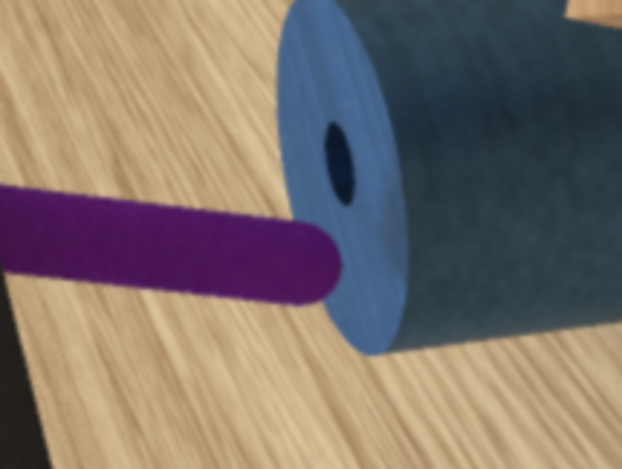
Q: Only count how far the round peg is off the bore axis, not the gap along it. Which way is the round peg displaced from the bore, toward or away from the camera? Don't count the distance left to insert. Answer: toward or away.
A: toward

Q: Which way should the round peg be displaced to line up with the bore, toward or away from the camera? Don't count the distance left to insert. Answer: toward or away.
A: away

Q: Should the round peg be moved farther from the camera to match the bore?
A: Yes

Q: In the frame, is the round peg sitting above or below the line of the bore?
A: Below

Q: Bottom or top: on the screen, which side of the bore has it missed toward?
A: bottom

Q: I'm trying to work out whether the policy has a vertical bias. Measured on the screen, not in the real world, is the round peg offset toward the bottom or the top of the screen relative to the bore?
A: Bottom

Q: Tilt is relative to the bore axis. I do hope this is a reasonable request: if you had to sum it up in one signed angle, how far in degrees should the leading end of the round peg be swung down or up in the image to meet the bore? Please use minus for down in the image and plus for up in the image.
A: +12.9°

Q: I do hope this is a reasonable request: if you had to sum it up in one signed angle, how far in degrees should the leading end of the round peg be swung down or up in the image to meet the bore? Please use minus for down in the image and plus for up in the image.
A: +12.9°

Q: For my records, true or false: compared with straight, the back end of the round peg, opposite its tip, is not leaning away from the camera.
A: True

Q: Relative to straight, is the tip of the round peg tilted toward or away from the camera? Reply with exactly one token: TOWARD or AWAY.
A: AWAY

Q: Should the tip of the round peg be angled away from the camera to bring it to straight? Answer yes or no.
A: no
